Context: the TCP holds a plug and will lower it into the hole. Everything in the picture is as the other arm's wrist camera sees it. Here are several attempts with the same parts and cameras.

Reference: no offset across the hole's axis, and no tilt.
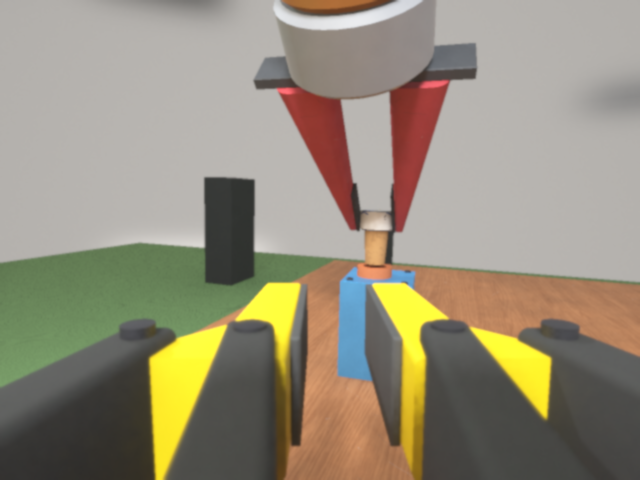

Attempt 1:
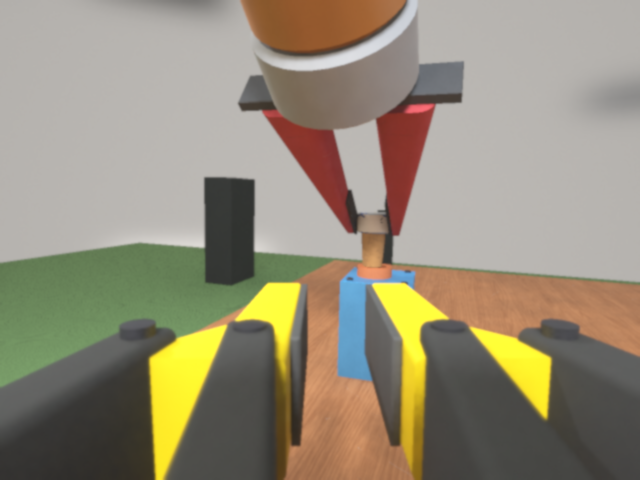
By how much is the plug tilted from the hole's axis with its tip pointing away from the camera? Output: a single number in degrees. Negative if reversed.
0
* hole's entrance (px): (374, 266)
